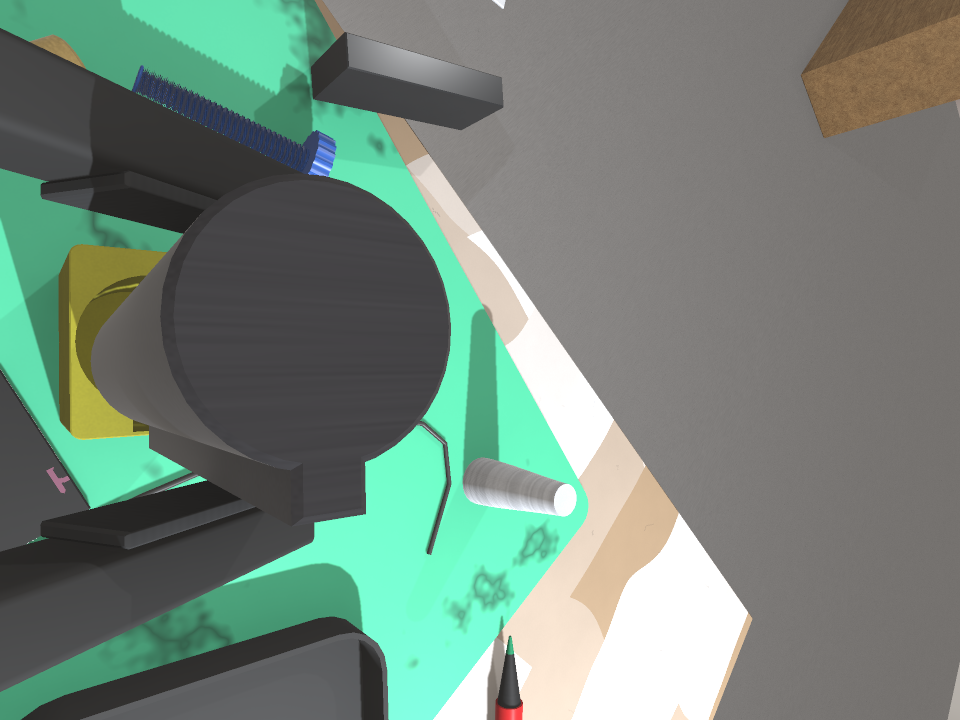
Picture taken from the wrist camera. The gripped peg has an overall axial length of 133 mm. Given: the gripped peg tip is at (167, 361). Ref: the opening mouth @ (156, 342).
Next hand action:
Shift the gripped peg 1.9 mm left and 6.1 mm up in the image. Then guide it straight in.
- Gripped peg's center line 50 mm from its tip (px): (200, 353)
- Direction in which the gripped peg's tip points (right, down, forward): [-0.59, 0.04, 0.81]

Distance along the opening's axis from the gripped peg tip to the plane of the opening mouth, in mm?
Unclear when looking along the axis: about 1 to 24 mm. A side view would help.
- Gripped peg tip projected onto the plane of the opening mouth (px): (162, 361)
